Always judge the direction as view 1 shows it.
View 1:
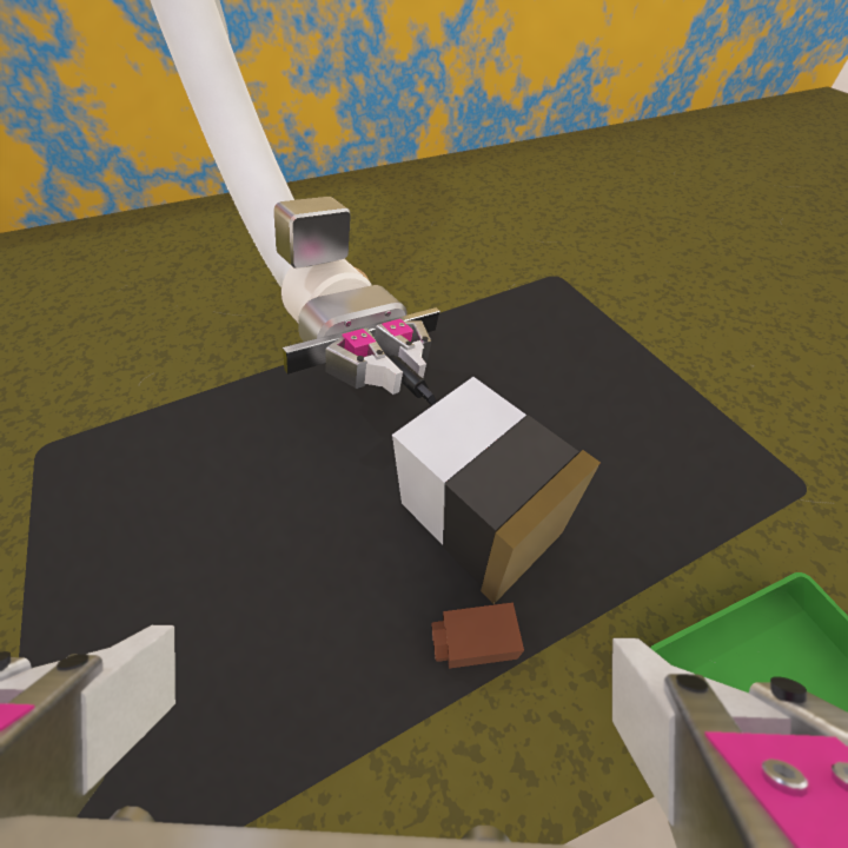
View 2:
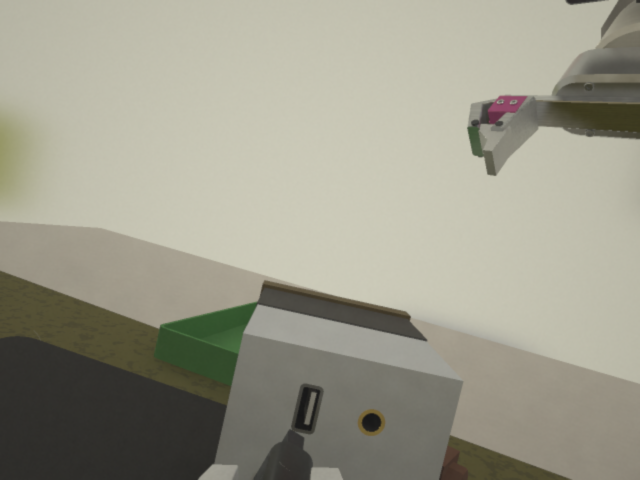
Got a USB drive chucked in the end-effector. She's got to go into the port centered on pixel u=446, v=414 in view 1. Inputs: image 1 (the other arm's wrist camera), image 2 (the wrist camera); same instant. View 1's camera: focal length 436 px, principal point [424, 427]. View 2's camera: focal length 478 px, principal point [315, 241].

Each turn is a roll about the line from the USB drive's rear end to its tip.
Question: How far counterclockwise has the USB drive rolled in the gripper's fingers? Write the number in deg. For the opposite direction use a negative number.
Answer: 31
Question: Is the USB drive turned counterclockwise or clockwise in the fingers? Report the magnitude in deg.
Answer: 31° counterclockwise
